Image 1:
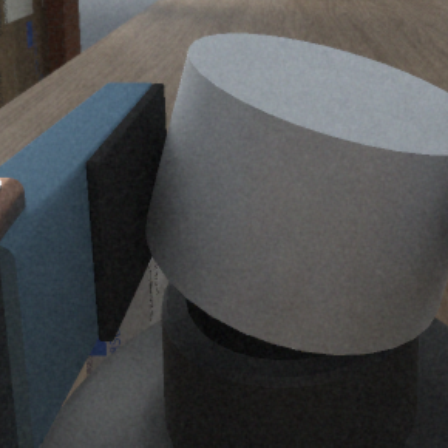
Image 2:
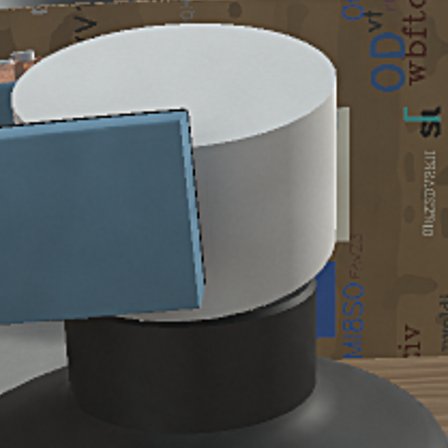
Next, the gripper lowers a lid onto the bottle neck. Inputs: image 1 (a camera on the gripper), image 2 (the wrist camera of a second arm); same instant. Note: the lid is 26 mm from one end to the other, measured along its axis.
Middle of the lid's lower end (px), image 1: (295,241)
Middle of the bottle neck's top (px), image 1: (292,282)
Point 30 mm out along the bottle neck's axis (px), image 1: (290,94)
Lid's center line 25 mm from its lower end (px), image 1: (338,88)
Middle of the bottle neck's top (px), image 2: (188,278)
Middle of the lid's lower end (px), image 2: (185,236)
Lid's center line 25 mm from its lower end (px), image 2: (173,83)
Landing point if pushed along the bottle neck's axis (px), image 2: (187,279)
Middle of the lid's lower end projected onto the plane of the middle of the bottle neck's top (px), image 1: (295,283)
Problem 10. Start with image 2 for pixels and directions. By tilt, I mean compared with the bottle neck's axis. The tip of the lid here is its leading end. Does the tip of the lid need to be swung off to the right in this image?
No.
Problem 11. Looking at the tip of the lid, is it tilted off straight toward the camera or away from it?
Away
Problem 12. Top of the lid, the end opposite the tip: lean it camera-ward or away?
Away
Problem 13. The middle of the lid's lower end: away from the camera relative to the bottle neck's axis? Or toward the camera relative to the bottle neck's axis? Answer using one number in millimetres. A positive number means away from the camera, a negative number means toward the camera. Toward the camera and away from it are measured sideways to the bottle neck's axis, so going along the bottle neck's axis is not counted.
-0.5
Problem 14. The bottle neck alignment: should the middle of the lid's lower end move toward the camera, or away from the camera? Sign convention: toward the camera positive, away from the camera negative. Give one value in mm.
-0.5
